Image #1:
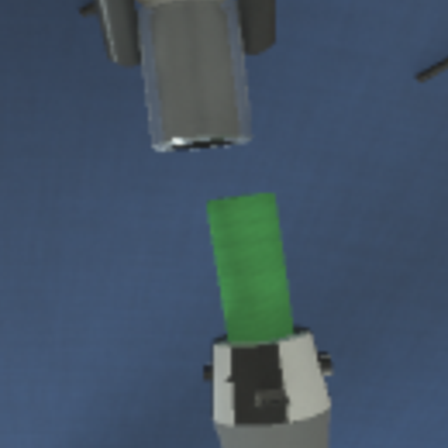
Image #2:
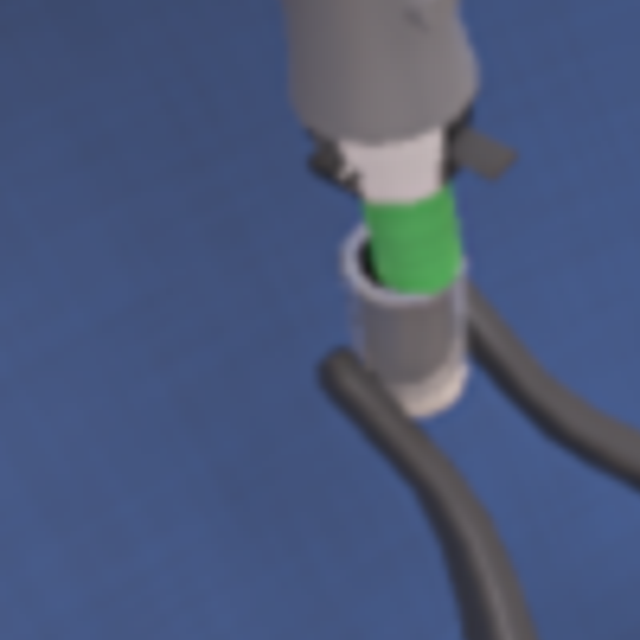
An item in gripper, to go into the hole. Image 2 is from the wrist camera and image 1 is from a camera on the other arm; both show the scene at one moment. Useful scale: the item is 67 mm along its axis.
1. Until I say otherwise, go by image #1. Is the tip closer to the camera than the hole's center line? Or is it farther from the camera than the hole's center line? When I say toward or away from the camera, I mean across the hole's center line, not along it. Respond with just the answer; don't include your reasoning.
Closer

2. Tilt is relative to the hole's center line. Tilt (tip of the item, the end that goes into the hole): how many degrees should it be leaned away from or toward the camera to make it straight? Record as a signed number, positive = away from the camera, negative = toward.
3°

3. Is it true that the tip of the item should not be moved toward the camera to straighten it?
Yes
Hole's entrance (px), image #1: (202, 144)
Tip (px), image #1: (240, 196)
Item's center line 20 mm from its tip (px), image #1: (264, 356)
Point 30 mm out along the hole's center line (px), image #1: (227, 376)
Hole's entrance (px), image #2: (401, 257)
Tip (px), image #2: (419, 264)
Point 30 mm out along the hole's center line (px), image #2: (386, 55)
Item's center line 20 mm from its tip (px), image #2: (393, 130)
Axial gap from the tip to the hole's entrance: 7 mm
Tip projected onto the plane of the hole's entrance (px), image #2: (421, 306)
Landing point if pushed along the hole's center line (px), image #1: (233, 137)

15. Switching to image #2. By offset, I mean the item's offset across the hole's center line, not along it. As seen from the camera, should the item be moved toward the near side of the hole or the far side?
far
